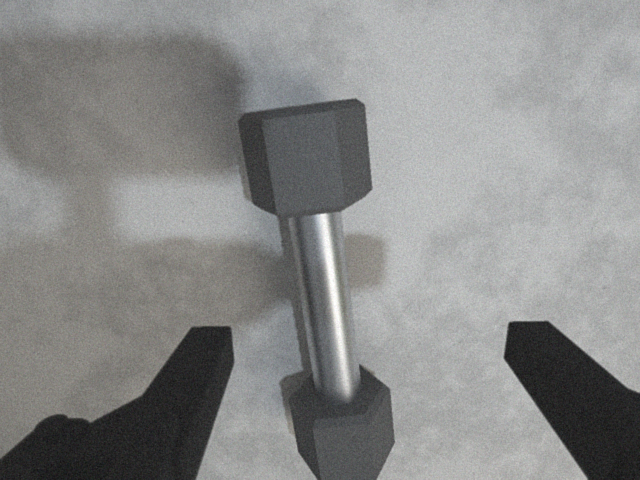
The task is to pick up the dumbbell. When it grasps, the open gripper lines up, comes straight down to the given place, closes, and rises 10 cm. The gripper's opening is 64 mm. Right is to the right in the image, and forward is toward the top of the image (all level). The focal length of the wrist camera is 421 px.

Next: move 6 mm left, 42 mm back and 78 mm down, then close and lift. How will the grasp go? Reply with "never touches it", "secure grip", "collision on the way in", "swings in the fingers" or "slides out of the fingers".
never touches it

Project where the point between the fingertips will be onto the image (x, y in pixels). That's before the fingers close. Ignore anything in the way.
(332, 329)

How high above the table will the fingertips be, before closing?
42 mm
